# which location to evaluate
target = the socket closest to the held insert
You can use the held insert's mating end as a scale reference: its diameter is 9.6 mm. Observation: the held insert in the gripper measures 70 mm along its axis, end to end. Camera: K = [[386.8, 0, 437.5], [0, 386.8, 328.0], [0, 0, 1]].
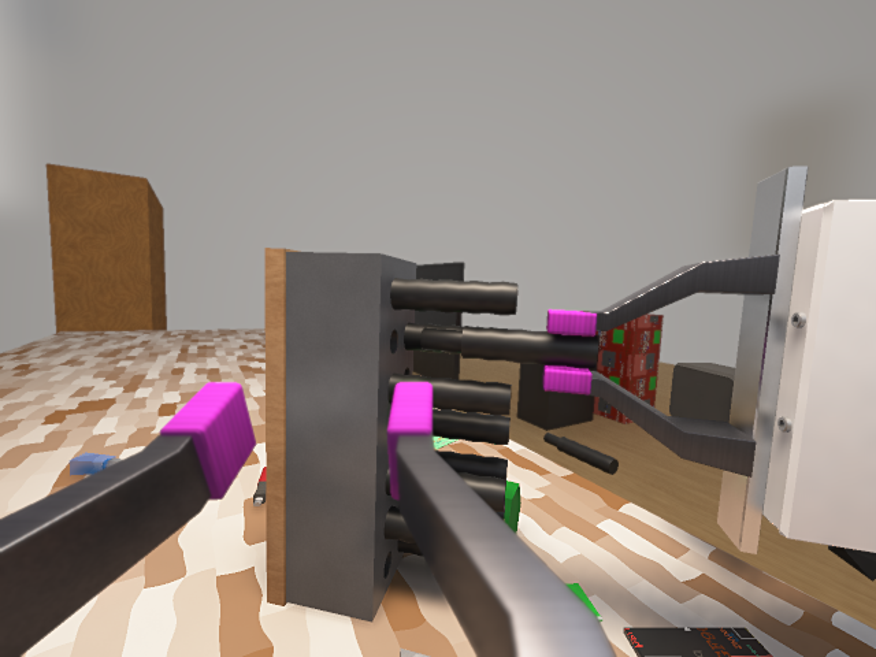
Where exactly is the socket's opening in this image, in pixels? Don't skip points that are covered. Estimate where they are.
(394, 341)

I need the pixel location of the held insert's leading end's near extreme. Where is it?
(420, 338)

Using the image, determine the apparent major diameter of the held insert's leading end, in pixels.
21 px

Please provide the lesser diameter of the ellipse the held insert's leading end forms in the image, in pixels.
6 px

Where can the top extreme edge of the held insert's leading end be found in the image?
(424, 328)

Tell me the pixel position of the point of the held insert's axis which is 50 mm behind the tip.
(542, 347)

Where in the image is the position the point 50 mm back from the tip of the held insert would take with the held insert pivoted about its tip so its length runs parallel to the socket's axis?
(541, 346)

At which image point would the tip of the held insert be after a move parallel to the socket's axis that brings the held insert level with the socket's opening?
(393, 336)

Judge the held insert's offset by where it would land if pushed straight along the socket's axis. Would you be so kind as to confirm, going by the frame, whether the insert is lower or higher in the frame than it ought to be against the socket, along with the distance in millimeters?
Higher, 2.2 mm

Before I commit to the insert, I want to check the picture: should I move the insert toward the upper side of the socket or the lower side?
Move it toward the lower side in the picture.

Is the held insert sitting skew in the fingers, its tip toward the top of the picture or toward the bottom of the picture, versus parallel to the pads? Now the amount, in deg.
0.0°
